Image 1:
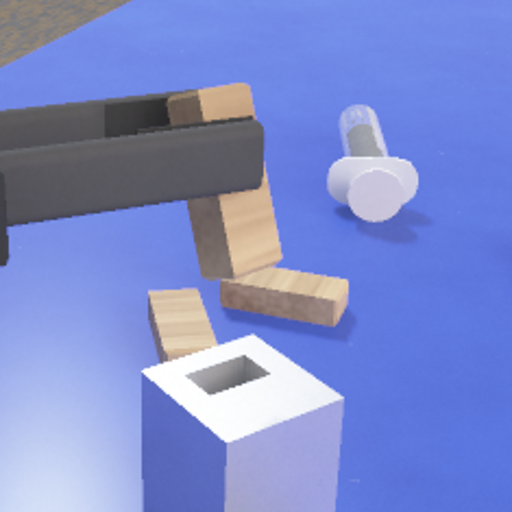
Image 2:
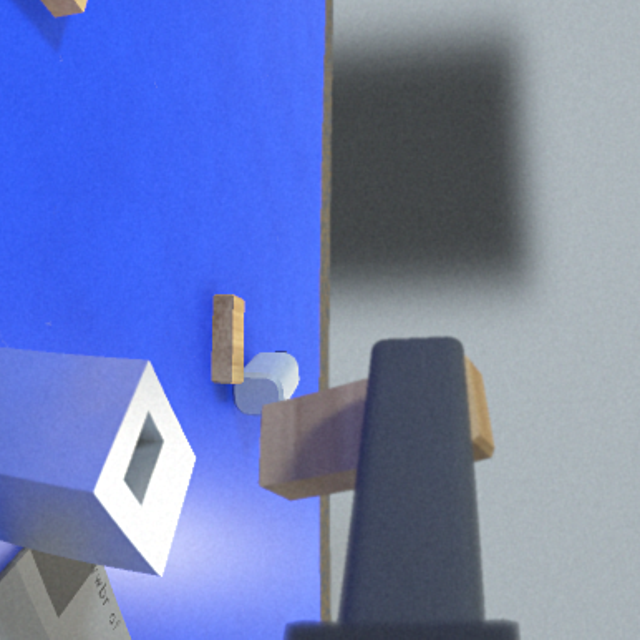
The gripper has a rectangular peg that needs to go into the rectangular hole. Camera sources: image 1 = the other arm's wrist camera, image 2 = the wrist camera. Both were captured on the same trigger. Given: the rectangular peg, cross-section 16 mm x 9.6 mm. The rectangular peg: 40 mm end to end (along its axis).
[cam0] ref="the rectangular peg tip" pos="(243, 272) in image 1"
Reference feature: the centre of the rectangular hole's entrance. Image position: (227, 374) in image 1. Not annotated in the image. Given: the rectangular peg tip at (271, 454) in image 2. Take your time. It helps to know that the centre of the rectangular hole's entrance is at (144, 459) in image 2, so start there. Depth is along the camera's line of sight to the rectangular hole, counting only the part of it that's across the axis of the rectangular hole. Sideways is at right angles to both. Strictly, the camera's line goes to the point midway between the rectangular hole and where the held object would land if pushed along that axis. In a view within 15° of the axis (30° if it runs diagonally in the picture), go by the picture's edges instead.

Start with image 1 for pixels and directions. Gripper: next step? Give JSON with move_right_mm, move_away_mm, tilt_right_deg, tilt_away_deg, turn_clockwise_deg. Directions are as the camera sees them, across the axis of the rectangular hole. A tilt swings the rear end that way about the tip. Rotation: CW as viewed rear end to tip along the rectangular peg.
{"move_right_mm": -2.7, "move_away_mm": -2.0, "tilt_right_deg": 13, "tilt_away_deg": -17, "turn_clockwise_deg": 14}

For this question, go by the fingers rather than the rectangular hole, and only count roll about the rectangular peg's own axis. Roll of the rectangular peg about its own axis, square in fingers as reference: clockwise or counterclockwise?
counterclockwise
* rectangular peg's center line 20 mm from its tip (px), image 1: (225, 181)
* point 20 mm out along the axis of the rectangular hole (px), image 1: (230, 294)
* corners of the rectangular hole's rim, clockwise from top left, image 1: (183, 374), (244, 354), (271, 374), (209, 396)
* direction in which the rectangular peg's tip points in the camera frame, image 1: [0.19, 0.97, 0.12]
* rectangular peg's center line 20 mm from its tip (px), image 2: (369, 433)
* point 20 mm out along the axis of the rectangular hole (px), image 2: (244, 468)
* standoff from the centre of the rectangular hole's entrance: 24 mm
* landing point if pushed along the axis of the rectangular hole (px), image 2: (149, 445)
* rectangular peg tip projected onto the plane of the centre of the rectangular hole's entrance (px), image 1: (239, 370)

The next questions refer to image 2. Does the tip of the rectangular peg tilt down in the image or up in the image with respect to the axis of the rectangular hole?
down

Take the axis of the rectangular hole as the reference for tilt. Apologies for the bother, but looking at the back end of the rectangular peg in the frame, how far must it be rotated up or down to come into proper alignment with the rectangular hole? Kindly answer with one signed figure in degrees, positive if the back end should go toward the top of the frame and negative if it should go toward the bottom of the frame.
-11°
